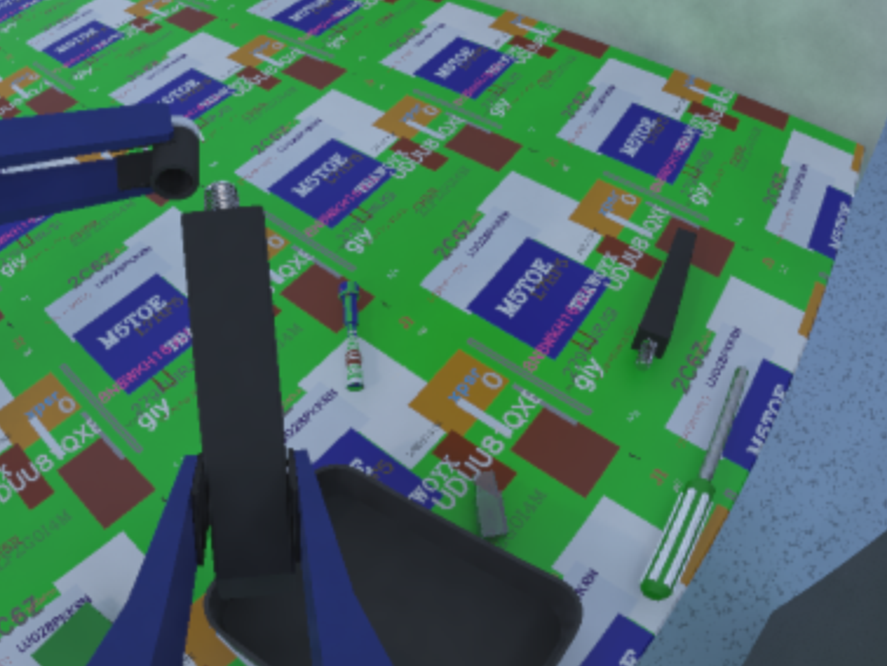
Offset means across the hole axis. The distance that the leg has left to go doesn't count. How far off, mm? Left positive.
-13.3 mm

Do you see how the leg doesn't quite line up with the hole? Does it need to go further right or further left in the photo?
It needs to go further left.

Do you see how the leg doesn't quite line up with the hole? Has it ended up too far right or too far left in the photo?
It's ended up too far right.

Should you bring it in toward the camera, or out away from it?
Out away from it

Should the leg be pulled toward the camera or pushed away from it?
pushed

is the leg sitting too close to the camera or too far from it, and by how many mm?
too close to the camera, 3.5 mm

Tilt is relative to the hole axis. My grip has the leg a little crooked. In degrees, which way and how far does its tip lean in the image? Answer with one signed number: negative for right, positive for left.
2°
